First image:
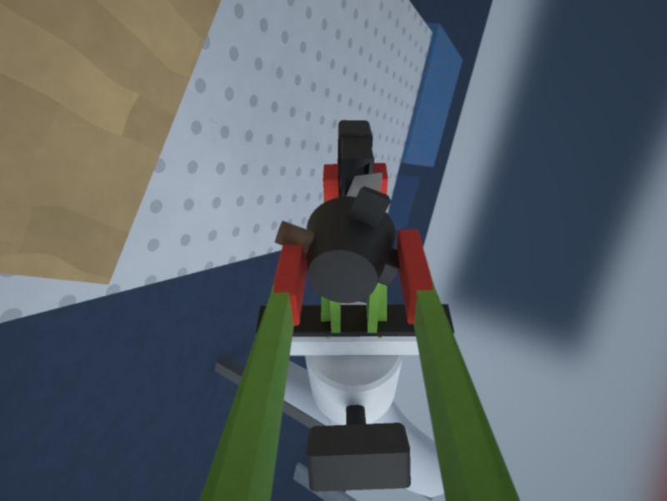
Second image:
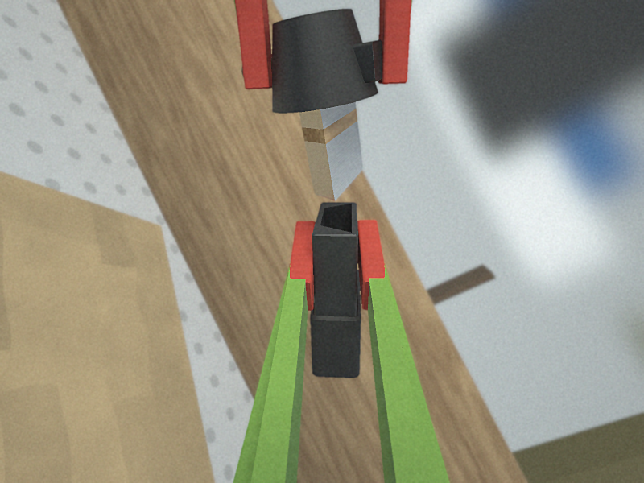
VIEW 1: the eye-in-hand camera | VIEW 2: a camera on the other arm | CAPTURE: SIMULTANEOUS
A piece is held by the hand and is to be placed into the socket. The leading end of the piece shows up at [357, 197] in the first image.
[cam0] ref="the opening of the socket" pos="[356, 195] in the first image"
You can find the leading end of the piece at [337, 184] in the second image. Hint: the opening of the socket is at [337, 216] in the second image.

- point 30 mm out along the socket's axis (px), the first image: [359, 232]
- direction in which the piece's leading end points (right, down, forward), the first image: [0.15, -0.63, 0.76]
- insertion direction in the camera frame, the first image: [0.01, -0.56, 0.83]
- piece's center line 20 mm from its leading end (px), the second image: [328, 121]
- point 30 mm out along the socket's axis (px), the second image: [336, 119]
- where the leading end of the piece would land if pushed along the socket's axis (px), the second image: [337, 212]
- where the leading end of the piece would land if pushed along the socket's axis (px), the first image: [356, 187]
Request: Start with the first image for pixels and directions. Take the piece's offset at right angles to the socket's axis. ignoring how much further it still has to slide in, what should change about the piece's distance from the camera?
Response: make it farther
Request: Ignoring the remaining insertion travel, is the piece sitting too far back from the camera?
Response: No.
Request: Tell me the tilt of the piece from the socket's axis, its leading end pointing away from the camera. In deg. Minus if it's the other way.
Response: -5
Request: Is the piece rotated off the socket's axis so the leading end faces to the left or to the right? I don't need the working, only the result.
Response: right
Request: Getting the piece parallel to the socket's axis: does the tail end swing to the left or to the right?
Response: right
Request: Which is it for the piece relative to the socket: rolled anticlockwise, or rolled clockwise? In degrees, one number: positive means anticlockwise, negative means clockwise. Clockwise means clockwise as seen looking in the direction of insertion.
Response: -19
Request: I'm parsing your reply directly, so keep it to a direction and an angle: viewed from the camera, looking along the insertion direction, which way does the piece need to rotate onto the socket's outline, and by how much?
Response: counterclockwise 19°
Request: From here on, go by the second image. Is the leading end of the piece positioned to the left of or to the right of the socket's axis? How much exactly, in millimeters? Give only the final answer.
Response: 0.2 mm right
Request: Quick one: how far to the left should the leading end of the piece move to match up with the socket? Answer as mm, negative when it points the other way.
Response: +0.2
